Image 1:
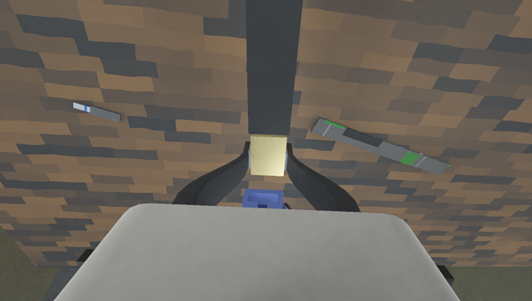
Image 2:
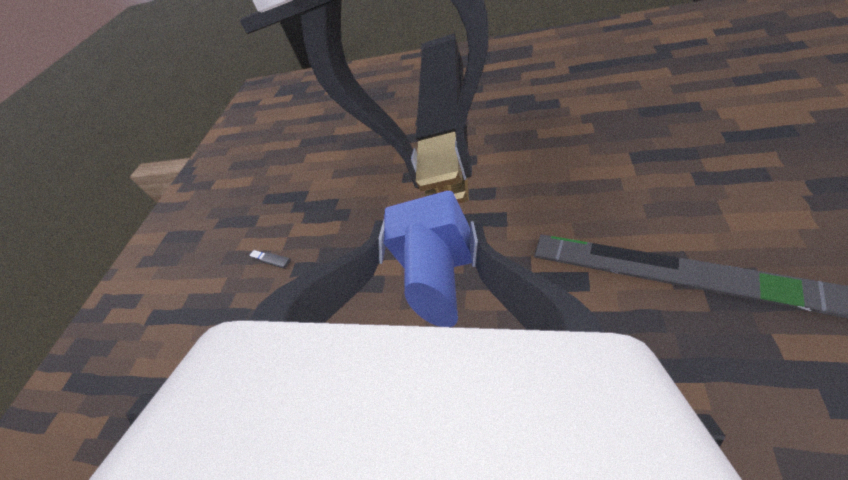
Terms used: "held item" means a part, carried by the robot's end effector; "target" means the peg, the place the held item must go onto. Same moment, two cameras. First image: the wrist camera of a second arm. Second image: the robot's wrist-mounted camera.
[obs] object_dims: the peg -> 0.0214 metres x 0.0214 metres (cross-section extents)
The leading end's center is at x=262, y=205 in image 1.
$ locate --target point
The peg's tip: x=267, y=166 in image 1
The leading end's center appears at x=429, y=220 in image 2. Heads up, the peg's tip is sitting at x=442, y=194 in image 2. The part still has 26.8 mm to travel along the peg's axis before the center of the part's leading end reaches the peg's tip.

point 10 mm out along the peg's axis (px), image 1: x=267, y=177
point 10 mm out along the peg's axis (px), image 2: x=442, y=209
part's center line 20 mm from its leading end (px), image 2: x=430, y=258
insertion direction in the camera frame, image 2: [0.03, -0.78, 0.63]
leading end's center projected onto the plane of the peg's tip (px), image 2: x=430, y=177
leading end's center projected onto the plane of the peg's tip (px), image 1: x=263, y=179

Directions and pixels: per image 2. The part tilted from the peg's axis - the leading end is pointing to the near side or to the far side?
near side

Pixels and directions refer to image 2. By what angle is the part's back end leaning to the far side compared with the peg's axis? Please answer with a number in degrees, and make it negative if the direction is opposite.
3.0

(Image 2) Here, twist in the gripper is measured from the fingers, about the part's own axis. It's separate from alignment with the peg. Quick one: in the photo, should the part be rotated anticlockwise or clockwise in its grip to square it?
It should be rotated clockwise in its grip.

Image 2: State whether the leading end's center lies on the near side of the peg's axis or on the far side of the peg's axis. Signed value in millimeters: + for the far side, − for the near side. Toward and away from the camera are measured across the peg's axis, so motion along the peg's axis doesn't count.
-11

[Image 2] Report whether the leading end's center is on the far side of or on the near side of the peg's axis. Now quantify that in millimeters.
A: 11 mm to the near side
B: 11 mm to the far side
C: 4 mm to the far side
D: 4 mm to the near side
A

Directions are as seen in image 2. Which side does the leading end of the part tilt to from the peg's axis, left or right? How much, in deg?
3.1° left

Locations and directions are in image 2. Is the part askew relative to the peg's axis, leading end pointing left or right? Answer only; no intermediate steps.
left
